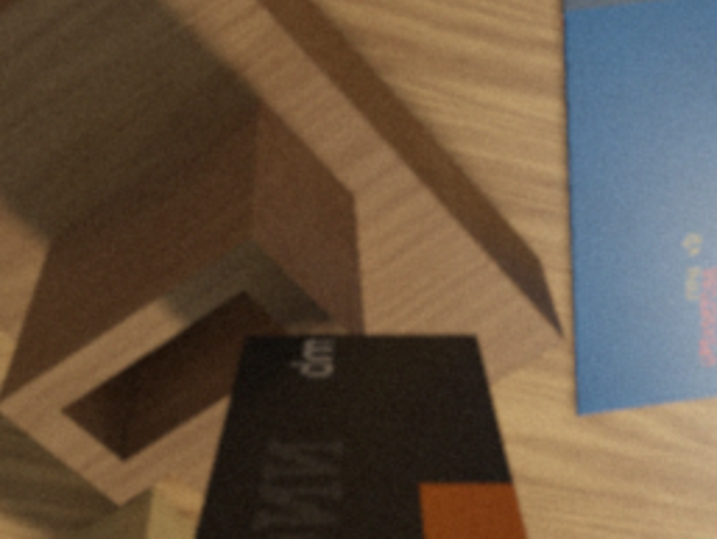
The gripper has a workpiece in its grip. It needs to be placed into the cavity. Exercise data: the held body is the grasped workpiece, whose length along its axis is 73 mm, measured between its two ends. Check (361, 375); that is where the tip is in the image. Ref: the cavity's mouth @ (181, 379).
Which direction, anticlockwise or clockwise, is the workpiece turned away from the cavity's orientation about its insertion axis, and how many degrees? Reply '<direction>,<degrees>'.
clockwise,38
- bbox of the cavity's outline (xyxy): [58, 289, 305, 462]

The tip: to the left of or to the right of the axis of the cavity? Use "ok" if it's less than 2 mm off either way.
right

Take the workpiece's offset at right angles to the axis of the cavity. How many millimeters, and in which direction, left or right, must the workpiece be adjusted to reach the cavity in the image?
24.1 mm, left
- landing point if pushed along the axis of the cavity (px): (359, 350)

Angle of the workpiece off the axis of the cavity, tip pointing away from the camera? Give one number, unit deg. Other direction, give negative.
21

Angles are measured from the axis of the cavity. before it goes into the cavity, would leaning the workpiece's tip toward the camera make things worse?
no
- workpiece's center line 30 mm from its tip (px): (360, 520)

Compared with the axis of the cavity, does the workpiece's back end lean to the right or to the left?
left
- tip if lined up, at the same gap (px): (178, 404)

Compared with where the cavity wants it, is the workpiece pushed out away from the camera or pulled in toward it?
Pulled in

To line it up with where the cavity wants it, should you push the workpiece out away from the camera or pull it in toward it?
Push out
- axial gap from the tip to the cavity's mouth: 4.0 mm
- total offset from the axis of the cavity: 24.5 mm
